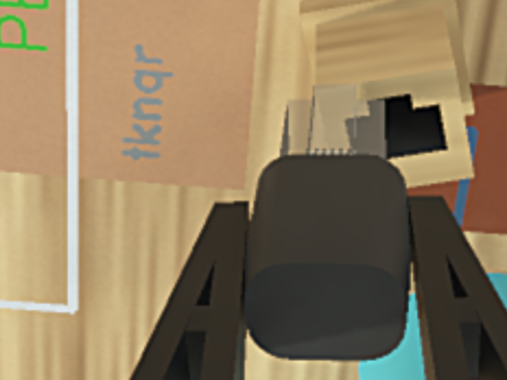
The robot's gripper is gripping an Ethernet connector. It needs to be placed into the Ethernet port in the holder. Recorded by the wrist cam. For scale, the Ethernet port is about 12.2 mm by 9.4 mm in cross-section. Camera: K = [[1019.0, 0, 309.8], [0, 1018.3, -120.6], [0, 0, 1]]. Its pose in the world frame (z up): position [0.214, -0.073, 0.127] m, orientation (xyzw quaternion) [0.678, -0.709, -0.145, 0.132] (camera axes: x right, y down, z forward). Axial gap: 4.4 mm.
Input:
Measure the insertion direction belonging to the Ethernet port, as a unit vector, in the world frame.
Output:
[0.00, 0.00, -1.00]
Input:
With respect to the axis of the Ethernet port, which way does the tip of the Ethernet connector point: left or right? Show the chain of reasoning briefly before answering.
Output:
Tip at [336, 122]
30 mm back along its center line: [326, 295]
If it were straight, that would be at [340, 315]
The difference has a component of 12.5 px left
At about 10.67 px/mm, that's 12.5 / 10.67 = 1.2 mm
Its tail end leans asin(1.2 / 30) = 2° that way, so its tip points right
Answer: Right
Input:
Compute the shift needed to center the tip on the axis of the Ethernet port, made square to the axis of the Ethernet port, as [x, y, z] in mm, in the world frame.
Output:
[-5.3, -7.5, 0.0]
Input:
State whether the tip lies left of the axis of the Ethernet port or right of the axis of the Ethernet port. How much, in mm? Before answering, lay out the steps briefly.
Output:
Tip at [336, 122], Ethernet port at [396, 134]
Gap along the axis ≈ 4.4 mm
Pushed straight in, it lands at [335, 101]
Its miss has a component of 58.1 px left
Scale that way ≈ 7.94 px/mm
Offset = 58.1 / 7.94 = 7.3 mm
Answer: Left, 7.3 mm
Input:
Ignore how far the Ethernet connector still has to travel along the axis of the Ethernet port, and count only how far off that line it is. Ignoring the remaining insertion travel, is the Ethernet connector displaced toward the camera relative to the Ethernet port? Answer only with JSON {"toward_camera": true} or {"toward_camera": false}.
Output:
{"toward_camera": true}
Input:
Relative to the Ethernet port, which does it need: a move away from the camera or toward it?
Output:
away
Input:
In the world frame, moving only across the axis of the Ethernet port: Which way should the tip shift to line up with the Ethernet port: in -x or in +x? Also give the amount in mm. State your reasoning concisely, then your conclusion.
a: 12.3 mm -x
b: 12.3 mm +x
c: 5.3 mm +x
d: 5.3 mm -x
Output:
Move right ≈ 7.3 mm, along [0.03, -1.00, 0.00]
Move away from the camera ≈ 5.5 mm, along [-1.00, -0.03, 0.00]
x: 7.3 × 0.03 + 5.5 × -1.0 = -5.3 mm
Answer: d
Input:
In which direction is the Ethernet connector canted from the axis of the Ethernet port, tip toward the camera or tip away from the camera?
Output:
Away
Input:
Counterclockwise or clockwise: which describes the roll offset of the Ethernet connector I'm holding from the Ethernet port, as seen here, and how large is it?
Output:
Clockwise, 9°.
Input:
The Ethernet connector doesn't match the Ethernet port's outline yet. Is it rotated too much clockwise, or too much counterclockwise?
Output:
It's rotated too much clockwise.
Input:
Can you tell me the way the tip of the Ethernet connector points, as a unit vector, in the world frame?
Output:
[-0.08, -0.04, -1.00]
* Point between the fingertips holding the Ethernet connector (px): [328, 216]
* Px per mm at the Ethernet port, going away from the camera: 6.5
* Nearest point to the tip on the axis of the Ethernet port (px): [398, 156]
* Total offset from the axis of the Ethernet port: 9.1 mm
